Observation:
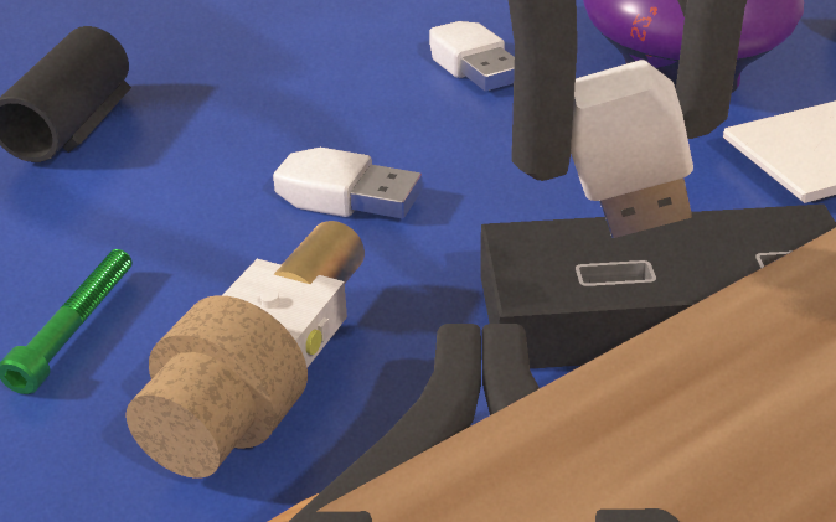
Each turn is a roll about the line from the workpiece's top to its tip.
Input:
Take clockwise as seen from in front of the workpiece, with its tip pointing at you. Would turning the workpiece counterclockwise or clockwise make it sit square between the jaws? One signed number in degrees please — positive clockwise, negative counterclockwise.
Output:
21

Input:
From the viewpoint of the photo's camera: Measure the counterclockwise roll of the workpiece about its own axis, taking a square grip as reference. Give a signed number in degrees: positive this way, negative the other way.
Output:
-21

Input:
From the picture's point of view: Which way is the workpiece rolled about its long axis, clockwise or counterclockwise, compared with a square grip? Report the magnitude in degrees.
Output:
21° clockwise
